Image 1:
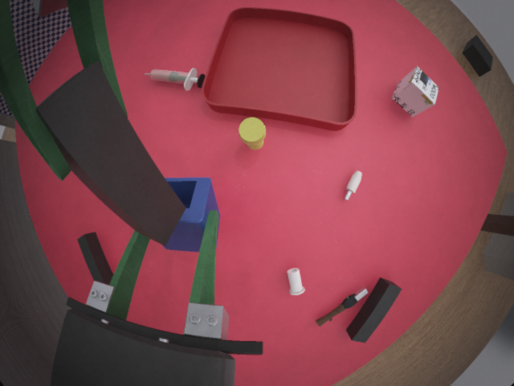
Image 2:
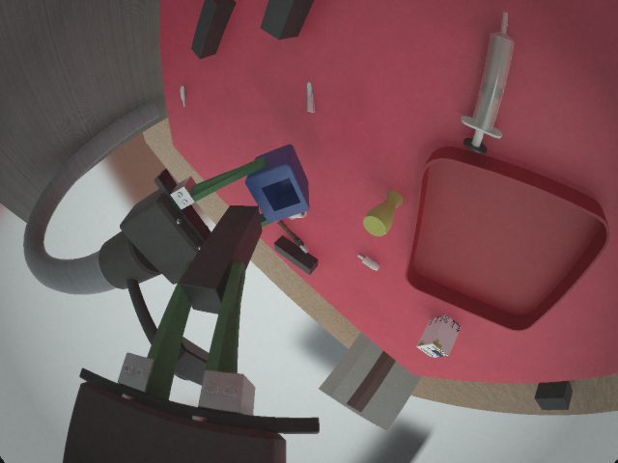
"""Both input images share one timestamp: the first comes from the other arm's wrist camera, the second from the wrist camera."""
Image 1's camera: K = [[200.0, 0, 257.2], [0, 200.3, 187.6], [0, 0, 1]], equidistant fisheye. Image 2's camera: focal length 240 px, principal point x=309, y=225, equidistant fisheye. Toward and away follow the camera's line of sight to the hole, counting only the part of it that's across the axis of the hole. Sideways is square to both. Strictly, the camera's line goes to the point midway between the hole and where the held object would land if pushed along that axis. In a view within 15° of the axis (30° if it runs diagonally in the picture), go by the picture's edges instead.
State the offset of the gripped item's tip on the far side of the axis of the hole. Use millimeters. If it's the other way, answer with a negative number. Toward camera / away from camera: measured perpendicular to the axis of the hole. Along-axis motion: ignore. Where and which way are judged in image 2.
20.6

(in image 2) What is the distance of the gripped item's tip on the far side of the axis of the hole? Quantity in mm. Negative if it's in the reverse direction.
20.6

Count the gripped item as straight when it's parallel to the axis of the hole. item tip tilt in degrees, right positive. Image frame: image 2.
8

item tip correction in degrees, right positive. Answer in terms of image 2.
-8

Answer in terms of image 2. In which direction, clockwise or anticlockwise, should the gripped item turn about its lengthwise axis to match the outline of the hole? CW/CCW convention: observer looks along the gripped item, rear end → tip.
anticlockwise

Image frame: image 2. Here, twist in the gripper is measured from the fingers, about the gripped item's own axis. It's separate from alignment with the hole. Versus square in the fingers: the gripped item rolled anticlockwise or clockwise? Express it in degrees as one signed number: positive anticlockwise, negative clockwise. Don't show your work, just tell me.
0

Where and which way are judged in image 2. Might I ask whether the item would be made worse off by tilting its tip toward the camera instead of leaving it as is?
No

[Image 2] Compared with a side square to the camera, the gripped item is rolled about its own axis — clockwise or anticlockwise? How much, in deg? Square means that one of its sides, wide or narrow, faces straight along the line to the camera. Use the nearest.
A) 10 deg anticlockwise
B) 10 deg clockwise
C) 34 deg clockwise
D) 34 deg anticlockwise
D
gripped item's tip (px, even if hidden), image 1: x=160, y=220
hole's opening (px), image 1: x=177, y=193
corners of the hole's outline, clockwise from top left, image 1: x=167, y=181, x=196, y=180, x=189, y=208, x=157, y=207
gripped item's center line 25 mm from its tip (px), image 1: x=136, y=195
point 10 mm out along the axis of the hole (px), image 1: x=172, y=183
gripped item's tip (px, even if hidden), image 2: x=246, y=218
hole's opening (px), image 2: x=281, y=195
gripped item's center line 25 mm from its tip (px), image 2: x=236, y=237
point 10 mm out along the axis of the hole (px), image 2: x=280, y=202
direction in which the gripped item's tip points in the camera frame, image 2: [0.10, -0.57, 0.82]
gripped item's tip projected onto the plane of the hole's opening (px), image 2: x=249, y=209
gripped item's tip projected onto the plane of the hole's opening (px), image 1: x=168, y=232

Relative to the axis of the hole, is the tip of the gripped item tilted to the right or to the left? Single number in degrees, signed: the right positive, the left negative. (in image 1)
8

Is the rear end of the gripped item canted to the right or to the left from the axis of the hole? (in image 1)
left
